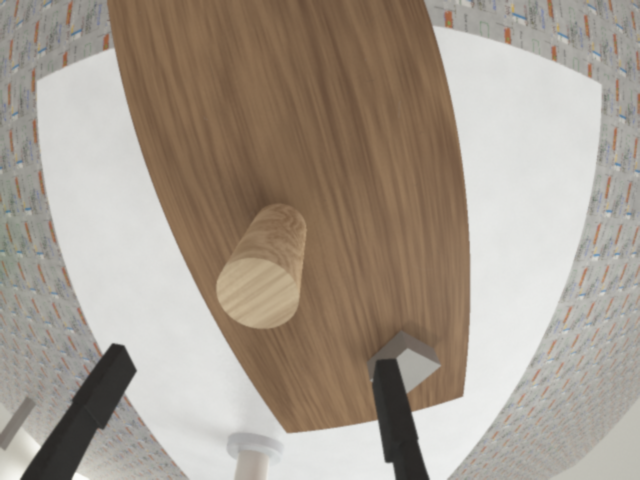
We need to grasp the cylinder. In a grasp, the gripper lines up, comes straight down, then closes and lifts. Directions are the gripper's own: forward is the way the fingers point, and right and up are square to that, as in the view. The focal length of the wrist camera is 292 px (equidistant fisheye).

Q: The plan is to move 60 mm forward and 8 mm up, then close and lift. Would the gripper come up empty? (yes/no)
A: no
